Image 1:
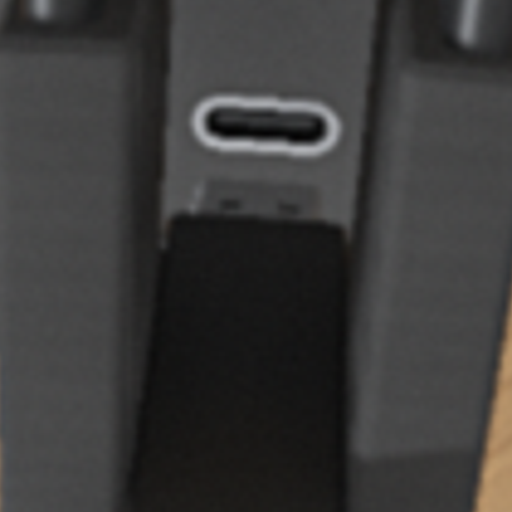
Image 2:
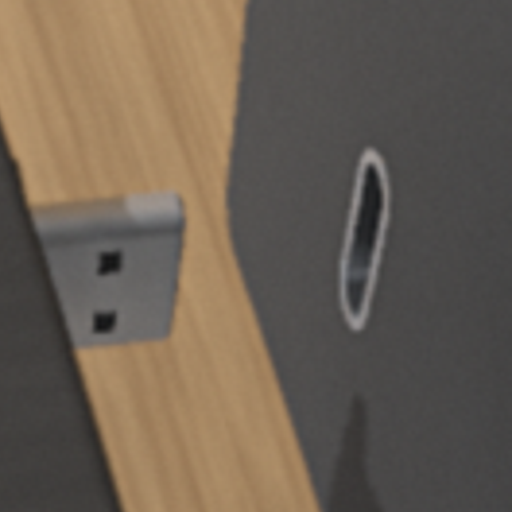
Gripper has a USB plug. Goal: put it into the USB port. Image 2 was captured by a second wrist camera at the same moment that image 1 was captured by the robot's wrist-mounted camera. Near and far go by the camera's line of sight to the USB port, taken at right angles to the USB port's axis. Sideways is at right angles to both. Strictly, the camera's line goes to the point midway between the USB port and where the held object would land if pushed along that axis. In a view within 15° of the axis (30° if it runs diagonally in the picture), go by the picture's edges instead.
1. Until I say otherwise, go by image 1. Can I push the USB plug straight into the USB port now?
Yes. It's lined up and straight, so guide it straight in.
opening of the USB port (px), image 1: [266, 125]
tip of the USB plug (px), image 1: [260, 195]
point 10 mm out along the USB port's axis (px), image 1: [260, 202]
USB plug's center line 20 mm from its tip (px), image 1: [245, 381]
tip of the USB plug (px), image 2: [174, 266]
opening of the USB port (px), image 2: [364, 241]
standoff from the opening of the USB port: 9 mm
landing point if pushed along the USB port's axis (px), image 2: [364, 241]
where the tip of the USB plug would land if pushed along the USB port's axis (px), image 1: [265, 125]
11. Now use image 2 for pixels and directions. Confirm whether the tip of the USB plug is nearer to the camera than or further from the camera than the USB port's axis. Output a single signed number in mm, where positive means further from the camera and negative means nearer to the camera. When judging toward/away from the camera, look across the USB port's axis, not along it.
0
